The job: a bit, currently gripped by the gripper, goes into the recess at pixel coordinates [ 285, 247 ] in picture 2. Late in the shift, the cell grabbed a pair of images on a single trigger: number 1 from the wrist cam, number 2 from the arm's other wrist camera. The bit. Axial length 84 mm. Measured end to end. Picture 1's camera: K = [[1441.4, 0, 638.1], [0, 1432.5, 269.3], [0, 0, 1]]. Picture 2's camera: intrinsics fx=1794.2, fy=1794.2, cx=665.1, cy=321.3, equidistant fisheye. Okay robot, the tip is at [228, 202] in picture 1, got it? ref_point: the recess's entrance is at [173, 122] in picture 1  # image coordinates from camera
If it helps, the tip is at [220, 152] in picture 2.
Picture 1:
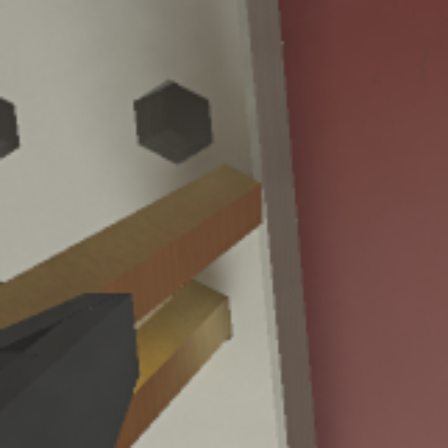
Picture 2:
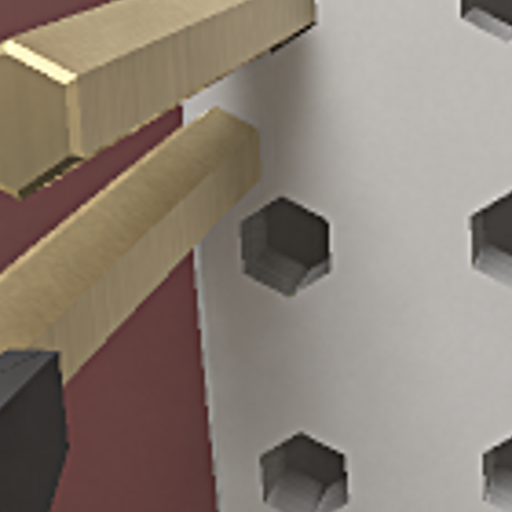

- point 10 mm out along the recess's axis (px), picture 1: [146, 137]
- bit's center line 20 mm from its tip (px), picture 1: [184, 231]
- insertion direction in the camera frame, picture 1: [0.00, -0.27, 0.96]
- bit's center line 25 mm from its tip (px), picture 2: [142, 223]
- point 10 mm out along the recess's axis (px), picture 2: [263, 271]
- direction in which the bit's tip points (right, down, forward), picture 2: [0.04, -0.33, 0.94]
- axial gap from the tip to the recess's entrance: 0.4 mm
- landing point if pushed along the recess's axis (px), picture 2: [221, 151]
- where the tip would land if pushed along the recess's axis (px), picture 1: [229, 201]

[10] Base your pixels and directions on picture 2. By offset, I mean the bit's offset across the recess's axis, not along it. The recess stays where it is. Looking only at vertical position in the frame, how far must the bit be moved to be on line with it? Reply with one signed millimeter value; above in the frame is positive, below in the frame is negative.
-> -9.8 mm

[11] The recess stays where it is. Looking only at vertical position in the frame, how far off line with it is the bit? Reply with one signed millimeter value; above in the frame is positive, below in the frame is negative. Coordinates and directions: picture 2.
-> +9.8 mm

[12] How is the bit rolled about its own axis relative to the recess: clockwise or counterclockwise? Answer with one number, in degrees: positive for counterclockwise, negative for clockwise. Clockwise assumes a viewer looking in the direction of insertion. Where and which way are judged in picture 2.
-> -1

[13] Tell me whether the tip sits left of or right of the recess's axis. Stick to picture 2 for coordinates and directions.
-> left

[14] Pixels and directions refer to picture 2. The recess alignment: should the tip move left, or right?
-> right

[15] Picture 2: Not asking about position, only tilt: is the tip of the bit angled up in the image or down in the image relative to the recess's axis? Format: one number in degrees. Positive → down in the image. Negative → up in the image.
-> -4

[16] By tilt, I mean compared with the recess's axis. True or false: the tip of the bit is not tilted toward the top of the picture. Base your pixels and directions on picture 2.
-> False

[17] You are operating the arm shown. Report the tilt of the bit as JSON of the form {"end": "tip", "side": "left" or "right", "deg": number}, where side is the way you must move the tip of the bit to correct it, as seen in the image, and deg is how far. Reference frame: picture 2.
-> {"end": "tip", "side": "left", "deg": 2}

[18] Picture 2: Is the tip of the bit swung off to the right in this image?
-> Yes.

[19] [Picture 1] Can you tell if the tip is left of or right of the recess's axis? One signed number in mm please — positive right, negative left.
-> 6.0

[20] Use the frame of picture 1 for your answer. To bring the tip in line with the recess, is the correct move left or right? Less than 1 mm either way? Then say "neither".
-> left

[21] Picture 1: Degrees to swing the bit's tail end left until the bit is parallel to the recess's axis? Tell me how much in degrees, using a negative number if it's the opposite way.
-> 2

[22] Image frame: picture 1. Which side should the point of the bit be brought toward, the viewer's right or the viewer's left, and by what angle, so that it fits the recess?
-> The viewer's right, 2°
